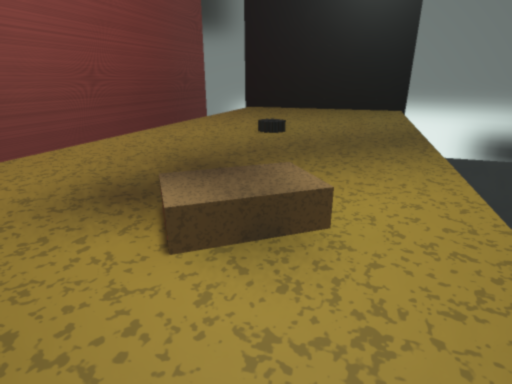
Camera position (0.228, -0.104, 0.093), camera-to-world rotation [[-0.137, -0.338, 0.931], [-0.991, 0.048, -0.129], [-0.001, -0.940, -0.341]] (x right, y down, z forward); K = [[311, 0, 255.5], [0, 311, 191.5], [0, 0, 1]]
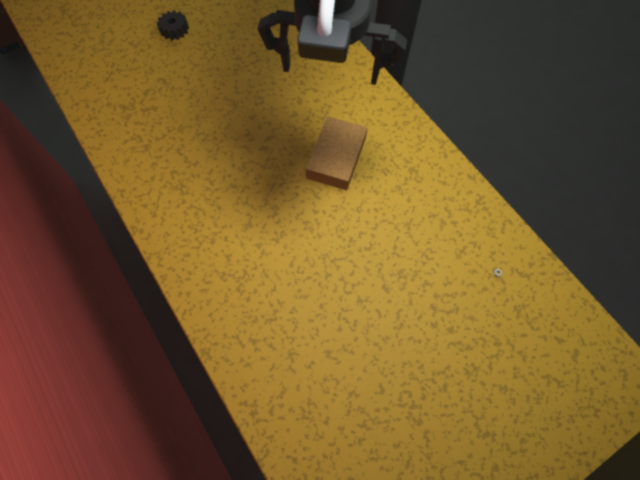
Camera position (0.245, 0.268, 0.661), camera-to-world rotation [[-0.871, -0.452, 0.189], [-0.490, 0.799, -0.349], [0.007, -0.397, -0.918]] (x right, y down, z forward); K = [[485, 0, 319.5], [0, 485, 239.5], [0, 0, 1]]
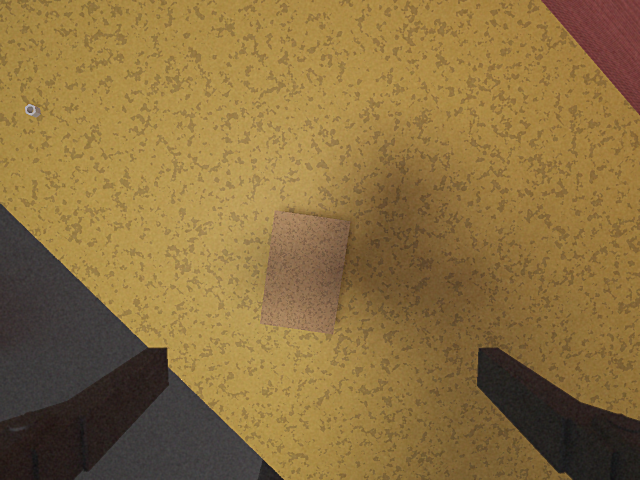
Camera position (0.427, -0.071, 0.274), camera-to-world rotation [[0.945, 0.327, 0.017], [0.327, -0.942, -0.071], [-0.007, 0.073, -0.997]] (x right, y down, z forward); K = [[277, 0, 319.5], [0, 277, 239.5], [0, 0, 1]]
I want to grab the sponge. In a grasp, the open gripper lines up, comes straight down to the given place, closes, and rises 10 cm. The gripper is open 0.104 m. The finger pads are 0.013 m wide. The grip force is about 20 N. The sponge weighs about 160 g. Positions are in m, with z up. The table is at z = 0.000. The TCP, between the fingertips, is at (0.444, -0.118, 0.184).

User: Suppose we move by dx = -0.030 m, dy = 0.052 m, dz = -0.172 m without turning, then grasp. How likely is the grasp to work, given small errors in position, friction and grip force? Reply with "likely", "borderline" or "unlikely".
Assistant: unlikely

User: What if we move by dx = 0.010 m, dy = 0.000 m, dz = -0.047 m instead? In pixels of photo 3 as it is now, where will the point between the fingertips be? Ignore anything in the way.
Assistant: (340, 324)

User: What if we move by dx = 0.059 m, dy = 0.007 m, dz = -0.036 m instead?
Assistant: (445, 351)

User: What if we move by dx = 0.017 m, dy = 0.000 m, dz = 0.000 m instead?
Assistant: (369, 382)

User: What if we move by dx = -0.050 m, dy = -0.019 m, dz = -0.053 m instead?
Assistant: (220, 316)
